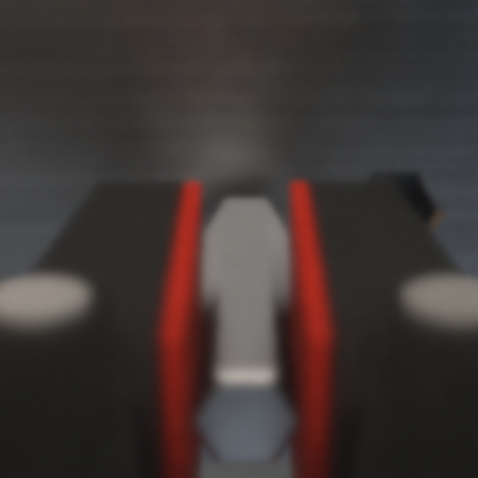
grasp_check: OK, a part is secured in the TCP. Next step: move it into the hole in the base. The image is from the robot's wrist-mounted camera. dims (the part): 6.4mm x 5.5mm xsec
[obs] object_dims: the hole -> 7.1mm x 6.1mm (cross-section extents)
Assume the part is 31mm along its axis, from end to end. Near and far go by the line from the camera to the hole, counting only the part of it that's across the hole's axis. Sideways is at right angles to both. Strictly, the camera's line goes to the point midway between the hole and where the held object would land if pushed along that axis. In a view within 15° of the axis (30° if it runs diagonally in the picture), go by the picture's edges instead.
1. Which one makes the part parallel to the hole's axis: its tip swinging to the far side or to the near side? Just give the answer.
near side
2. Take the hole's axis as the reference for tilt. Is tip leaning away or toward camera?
away
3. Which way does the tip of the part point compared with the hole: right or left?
Right
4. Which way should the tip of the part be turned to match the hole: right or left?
Left
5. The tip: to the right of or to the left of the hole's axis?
left
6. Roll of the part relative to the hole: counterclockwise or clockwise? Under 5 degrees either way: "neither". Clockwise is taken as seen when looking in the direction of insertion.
neither
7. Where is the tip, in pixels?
(245, 231)
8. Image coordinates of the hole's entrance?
(396, 213)
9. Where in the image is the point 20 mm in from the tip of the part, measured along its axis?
(245, 336)
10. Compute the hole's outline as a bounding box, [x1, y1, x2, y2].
[356, 177, 436, 248]
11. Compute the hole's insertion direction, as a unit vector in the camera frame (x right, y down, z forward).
[-0.08, -0.29, 0.95]
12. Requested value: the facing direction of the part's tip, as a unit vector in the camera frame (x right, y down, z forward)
[0.00, -0.29, 0.96]
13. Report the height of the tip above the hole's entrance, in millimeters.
3
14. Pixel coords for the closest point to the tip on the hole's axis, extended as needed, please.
(404, 225)
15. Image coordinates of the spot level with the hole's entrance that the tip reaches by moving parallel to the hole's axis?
(242, 218)
